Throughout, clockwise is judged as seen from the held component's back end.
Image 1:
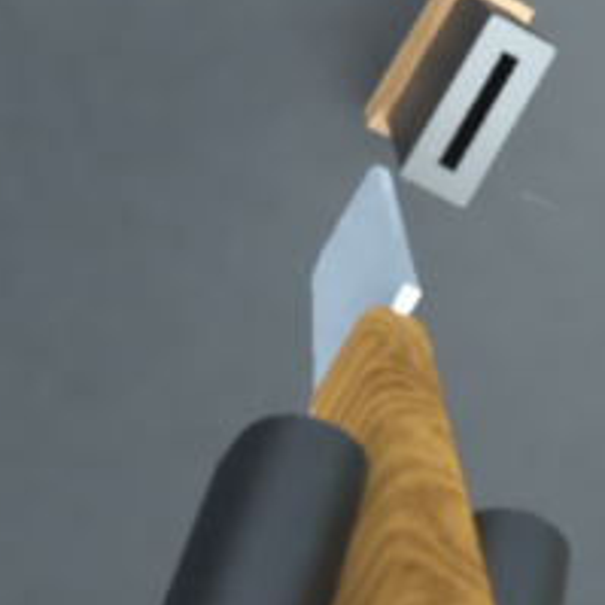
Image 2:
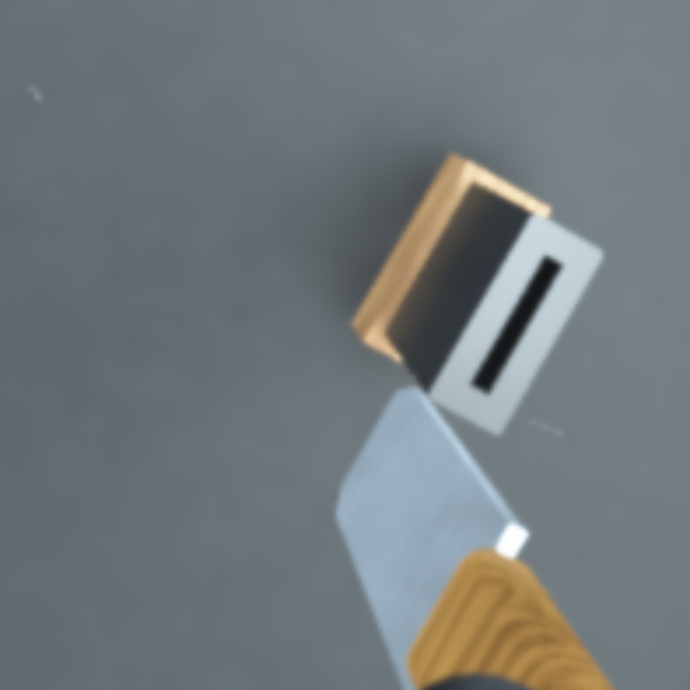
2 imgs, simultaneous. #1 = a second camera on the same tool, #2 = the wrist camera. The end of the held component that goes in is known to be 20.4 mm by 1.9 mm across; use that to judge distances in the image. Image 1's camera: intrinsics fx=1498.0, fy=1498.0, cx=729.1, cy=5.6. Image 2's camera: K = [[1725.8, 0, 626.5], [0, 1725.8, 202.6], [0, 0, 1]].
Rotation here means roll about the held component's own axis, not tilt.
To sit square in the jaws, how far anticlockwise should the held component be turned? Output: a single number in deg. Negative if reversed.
0.0
